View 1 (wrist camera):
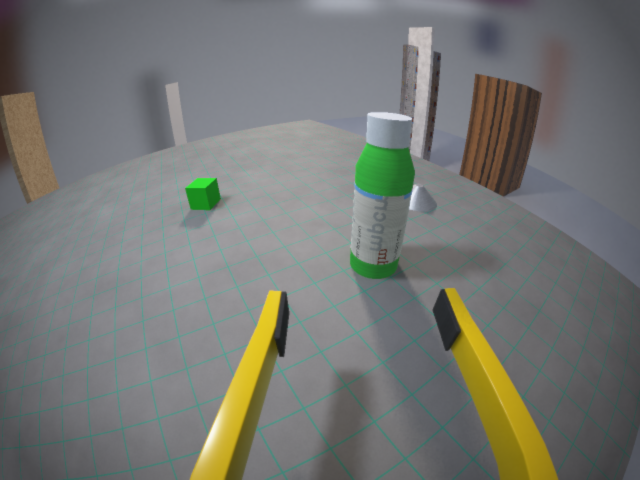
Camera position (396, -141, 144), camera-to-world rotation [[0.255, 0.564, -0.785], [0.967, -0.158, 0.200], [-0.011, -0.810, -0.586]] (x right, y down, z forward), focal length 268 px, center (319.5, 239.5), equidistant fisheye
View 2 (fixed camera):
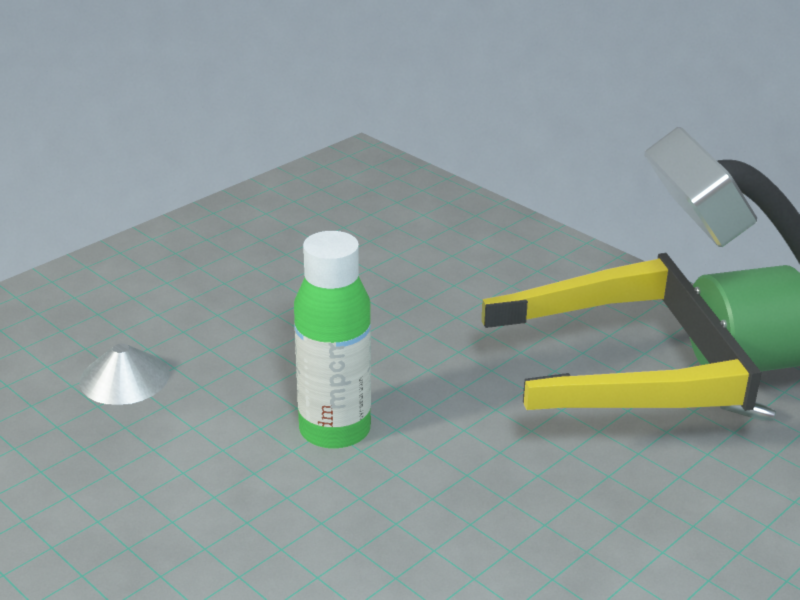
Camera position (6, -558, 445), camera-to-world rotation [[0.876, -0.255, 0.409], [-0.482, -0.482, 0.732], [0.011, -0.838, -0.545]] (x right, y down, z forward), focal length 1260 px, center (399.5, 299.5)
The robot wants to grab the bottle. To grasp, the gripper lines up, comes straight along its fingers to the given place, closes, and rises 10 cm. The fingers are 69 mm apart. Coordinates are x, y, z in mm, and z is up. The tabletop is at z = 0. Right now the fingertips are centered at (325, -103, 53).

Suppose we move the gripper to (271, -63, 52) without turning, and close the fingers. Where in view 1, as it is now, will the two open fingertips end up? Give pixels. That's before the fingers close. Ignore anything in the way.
(337, 226) and (439, 227)

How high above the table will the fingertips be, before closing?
52 mm

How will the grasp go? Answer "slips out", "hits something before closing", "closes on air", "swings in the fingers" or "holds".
closes on air

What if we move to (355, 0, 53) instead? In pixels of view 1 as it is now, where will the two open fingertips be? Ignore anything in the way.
(499, 295) and (575, 285)

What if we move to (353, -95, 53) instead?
(319, 351) and (480, 339)
